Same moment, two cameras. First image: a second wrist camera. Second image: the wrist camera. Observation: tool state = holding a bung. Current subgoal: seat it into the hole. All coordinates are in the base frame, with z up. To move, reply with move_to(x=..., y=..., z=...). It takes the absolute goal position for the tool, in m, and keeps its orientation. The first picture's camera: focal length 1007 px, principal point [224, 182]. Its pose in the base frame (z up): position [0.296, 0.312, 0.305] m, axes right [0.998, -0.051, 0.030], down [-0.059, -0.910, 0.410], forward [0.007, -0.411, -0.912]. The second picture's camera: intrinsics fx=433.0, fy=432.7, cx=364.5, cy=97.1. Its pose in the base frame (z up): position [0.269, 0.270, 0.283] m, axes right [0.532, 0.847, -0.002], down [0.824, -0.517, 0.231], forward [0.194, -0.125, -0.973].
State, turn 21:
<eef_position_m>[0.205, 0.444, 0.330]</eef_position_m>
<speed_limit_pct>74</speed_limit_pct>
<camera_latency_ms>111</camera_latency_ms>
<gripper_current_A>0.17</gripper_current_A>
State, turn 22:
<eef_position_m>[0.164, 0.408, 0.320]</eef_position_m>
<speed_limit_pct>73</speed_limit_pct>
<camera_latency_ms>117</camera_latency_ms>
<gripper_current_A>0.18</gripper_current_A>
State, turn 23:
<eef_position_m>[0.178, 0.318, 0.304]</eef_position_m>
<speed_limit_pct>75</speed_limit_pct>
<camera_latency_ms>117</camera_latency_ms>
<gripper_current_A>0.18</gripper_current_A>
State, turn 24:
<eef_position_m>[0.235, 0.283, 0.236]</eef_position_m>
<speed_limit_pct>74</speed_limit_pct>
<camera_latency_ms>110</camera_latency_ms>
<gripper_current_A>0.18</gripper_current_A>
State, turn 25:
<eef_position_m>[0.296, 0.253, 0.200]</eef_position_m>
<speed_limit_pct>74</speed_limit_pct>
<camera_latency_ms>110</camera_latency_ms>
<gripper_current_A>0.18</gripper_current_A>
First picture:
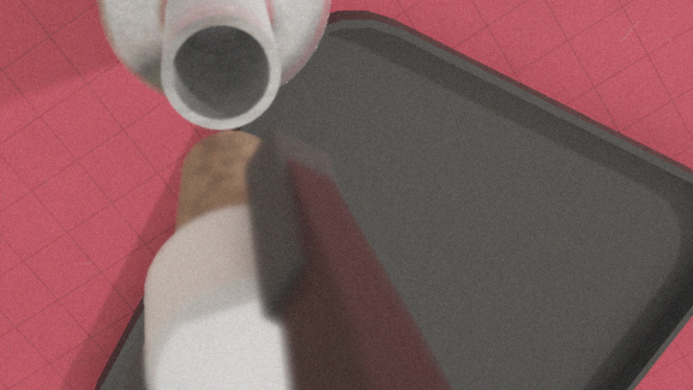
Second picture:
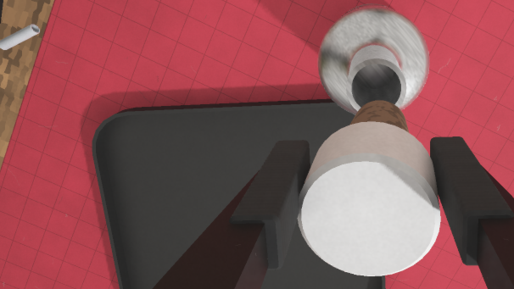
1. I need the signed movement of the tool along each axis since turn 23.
[0.118, -0.065, -0.104]
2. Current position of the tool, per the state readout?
[0.296, 0.253, 0.200]
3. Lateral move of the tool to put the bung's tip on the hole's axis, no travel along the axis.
move_to(x=0.296, y=0.253, z=0.200)
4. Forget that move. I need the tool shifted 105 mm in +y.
move_to(x=0.296, y=0.358, z=0.200)
